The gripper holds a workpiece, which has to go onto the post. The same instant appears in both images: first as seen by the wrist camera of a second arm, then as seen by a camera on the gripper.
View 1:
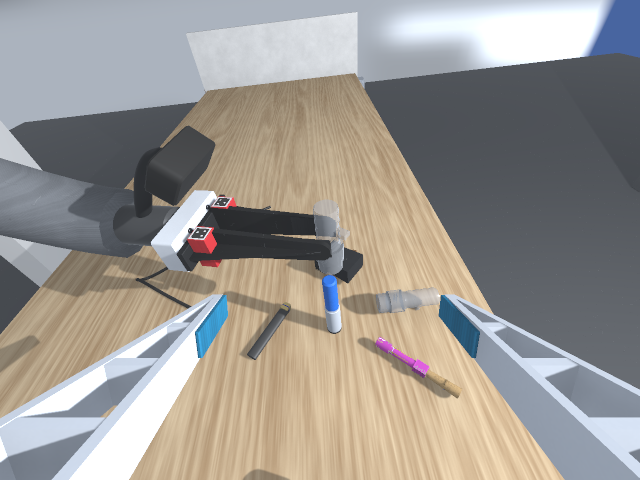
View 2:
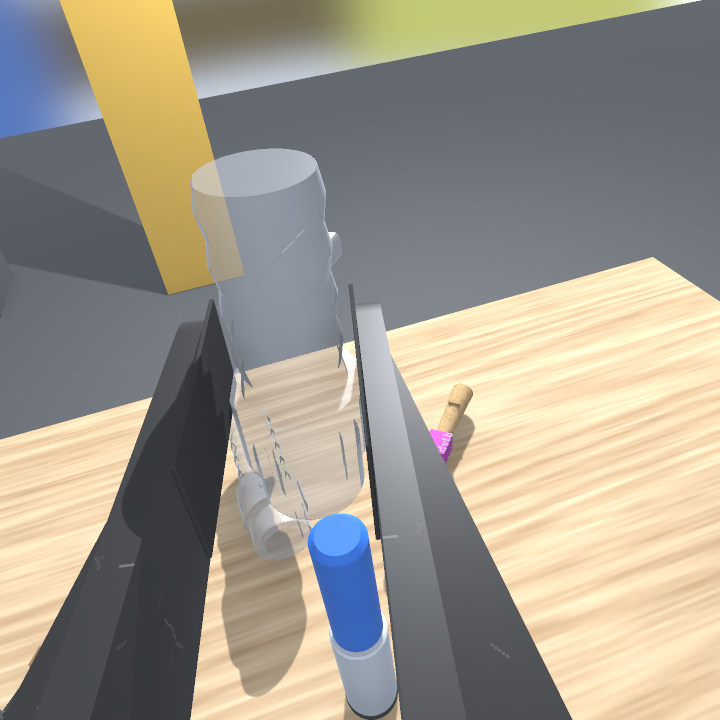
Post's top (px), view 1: (329, 279)
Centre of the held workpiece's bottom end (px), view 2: (314, 478)
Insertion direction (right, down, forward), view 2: [0.11, 0.77, 0.63]
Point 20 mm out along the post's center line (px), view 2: (325, 483)
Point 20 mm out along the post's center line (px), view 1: (327, 266)
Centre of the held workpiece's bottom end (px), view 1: (330, 265)
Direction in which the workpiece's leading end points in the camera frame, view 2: [0.08, 0.78, 0.62]
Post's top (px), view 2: (337, 534)
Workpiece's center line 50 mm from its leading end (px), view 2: (278, 293)

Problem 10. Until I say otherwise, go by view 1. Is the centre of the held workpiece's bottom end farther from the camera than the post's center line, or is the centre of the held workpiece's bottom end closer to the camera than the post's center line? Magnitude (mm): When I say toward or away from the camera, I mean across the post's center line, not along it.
Farther, 2 mm

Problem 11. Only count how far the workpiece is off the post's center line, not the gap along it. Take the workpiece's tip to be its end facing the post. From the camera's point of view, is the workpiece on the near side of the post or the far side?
The far side.

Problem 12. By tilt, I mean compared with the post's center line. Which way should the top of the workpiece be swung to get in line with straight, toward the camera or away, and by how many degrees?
Away from the camera, 1.7°

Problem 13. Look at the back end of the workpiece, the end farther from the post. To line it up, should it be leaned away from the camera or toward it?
Away
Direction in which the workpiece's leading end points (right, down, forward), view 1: [0.08, 0.71, 0.70]
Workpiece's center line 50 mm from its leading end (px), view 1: (327, 227)
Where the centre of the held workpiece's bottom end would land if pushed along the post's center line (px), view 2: (325, 527)
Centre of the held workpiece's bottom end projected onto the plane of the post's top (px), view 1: (332, 278)

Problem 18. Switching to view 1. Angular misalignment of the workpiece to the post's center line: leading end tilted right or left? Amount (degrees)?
Left, 0.4 degrees
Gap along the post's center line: 19 mm
